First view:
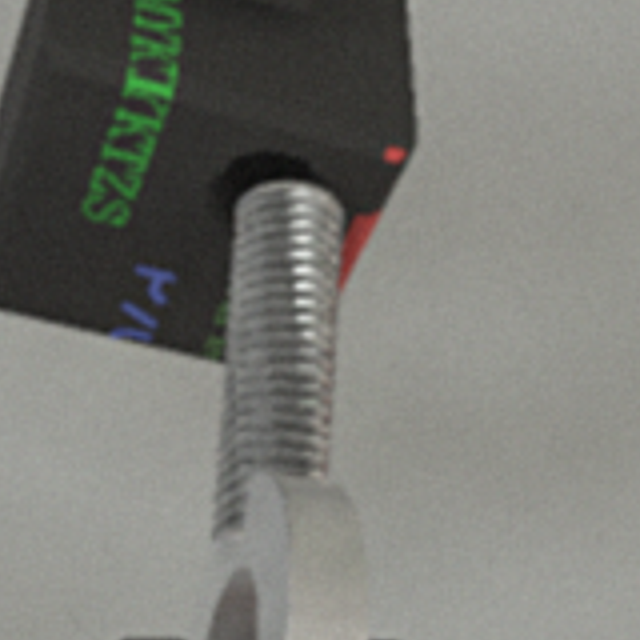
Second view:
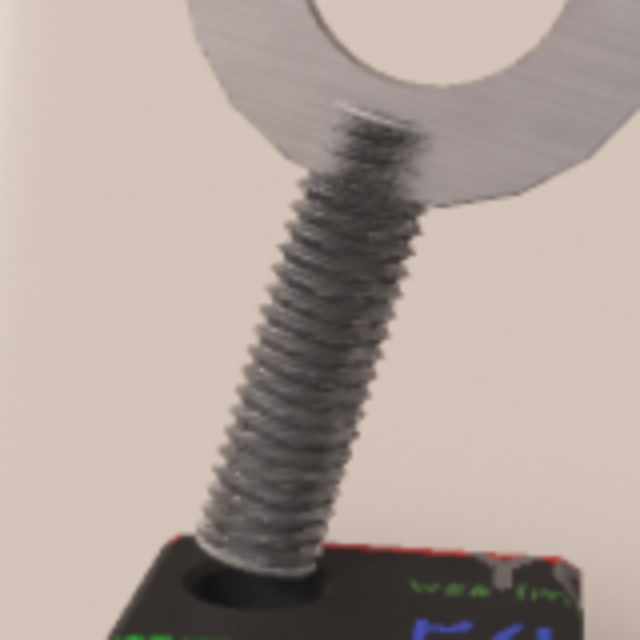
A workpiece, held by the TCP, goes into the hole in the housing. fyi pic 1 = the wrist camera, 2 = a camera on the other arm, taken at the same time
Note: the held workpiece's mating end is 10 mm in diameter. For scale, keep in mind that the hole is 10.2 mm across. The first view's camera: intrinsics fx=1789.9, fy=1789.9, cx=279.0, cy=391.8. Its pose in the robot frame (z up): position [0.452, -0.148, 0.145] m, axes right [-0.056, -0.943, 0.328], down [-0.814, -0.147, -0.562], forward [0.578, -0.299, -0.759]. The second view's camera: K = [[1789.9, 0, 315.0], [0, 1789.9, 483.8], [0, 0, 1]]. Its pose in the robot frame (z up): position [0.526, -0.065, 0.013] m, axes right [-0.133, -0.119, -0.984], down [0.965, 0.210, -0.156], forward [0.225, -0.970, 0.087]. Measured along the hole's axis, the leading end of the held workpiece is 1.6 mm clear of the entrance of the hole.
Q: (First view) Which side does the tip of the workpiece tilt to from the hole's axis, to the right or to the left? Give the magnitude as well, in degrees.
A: 3° right
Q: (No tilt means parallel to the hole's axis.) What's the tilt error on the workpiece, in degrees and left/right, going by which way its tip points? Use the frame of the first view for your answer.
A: 3° right
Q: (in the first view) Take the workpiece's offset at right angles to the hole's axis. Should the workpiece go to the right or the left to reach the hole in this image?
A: The left
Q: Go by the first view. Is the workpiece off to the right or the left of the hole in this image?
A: The right
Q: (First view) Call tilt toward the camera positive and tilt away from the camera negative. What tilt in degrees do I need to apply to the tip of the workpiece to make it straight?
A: -15°
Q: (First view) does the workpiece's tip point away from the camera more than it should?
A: no
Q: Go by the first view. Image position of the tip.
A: [290, 210]
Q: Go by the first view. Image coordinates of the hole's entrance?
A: [268, 197]
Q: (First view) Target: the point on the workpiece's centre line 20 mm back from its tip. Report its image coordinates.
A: [277, 401]
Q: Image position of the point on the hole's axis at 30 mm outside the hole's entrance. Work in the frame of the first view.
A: [266, 440]
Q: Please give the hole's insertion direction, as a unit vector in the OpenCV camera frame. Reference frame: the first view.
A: [0.00, -0.74, 0.68]
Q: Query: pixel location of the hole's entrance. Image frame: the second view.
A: [257, 581]
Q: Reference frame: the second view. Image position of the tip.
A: [254, 552]
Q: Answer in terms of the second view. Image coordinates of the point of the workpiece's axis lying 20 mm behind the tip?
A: [329, 306]
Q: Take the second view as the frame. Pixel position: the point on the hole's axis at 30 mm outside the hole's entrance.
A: [262, 184]
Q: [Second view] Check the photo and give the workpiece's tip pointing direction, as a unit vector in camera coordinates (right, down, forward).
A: [-0.28, 0.91, 0.30]
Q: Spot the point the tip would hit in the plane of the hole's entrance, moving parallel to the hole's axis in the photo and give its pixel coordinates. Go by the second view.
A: [254, 572]
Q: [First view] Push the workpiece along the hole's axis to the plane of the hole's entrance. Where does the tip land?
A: [290, 198]
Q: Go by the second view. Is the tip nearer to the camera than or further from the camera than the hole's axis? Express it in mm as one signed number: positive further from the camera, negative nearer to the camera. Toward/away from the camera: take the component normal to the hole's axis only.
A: +2
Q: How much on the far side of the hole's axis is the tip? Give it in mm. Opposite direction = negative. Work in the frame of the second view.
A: +2
